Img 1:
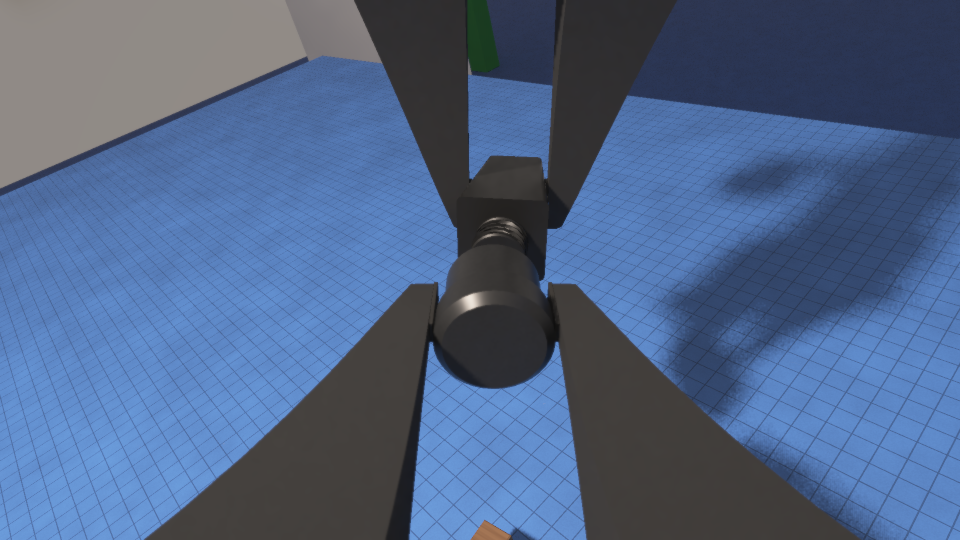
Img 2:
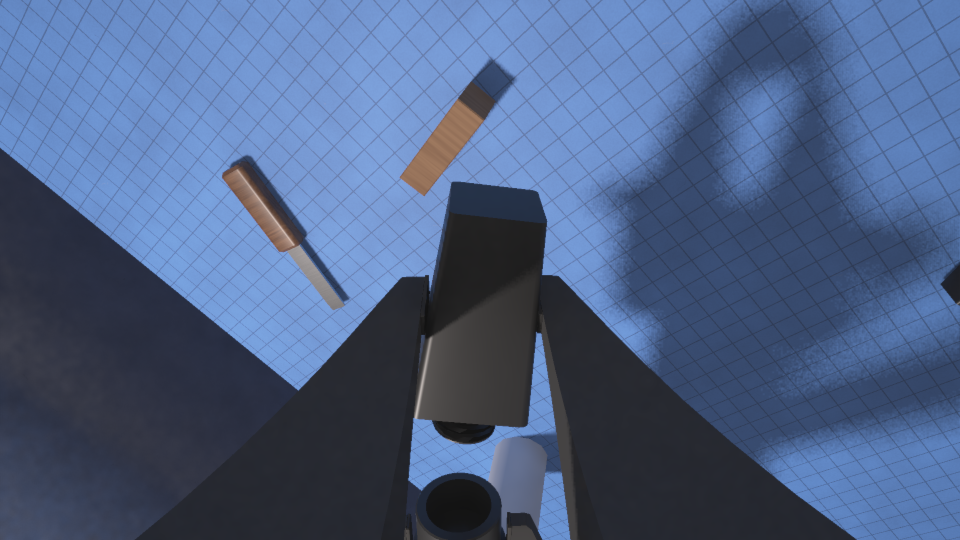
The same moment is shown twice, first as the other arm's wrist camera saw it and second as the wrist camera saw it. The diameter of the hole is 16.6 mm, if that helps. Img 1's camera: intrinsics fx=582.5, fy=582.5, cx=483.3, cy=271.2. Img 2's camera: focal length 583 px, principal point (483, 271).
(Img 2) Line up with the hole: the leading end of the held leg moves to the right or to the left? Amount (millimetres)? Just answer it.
2 mm left

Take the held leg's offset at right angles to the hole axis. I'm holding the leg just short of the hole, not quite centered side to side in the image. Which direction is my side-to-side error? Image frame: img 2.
Rightward.

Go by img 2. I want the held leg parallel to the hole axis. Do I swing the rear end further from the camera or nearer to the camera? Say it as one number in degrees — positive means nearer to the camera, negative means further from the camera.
0

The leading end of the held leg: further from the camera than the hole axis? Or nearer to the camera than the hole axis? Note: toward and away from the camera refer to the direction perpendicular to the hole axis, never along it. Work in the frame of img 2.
Further

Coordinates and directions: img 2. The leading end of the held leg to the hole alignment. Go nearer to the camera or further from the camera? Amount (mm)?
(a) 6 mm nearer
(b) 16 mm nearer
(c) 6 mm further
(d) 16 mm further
a

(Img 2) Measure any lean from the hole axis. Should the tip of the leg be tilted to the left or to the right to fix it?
The tip should be tilted to the right.

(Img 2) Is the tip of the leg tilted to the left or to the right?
The tip is tilted to the left.
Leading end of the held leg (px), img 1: (497, 259)
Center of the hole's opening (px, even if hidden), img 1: (492, 284)
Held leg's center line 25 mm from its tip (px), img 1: (506, 220)
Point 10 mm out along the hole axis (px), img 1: (492, 263)
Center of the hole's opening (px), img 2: (458, 504)
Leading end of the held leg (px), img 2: (463, 423)
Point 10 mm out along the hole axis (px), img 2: (457, 475)
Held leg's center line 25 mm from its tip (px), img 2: (476, 337)
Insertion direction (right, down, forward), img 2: [0.00, 0.89, 0.46]
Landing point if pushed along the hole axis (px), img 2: (465, 486)
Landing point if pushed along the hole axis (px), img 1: (499, 304)

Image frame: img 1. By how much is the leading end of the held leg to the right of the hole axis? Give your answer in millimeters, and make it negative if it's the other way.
1

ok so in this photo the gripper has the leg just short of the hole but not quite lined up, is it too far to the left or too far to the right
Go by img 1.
too far to the right
